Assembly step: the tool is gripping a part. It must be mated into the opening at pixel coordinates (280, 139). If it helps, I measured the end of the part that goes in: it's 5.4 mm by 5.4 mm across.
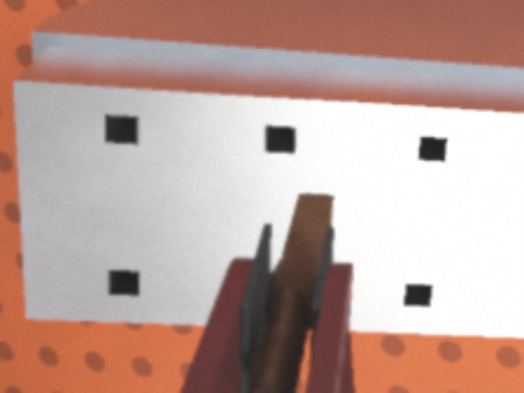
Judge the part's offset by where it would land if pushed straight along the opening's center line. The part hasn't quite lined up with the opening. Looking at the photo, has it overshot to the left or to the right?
It has overshot to the right.

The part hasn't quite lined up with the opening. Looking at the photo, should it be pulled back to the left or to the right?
It should be pulled back to the left.

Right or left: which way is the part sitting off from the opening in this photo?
right

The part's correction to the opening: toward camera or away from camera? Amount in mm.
Away from camera, 7.7 mm.

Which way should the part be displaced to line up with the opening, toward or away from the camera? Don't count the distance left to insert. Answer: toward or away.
away

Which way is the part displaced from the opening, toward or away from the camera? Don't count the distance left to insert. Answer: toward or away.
toward
